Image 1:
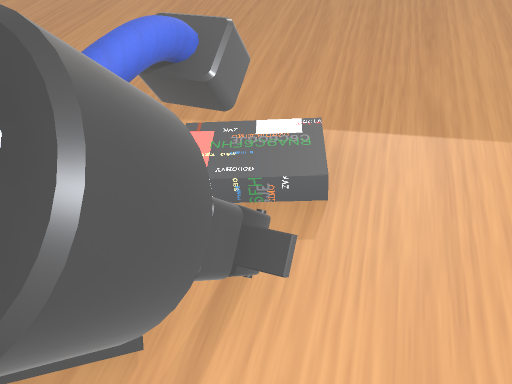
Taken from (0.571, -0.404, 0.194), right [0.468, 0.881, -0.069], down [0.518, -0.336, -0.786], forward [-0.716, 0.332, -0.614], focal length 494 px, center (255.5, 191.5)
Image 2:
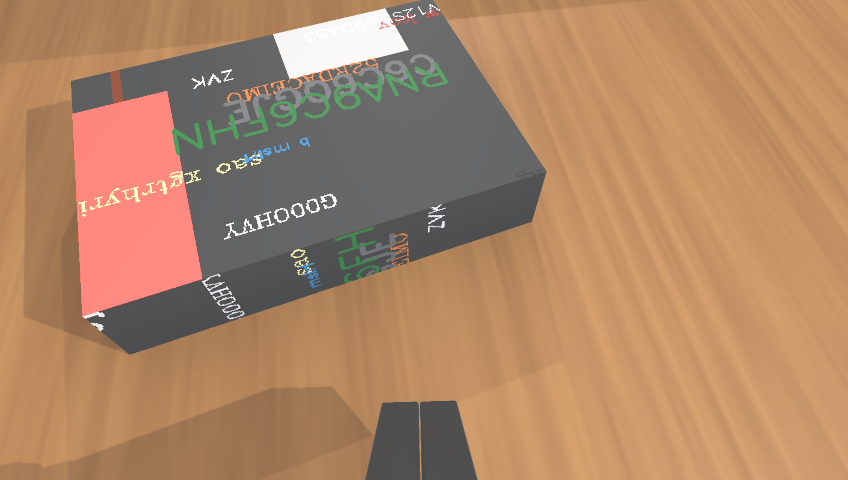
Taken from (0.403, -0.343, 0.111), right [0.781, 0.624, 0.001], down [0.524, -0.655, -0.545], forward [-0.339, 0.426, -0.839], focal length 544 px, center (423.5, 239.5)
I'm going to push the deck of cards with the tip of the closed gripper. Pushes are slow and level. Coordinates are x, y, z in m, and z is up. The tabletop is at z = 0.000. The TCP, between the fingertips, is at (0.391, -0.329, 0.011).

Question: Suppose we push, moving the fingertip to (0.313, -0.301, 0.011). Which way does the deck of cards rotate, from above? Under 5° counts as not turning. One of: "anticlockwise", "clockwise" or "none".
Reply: clockwise
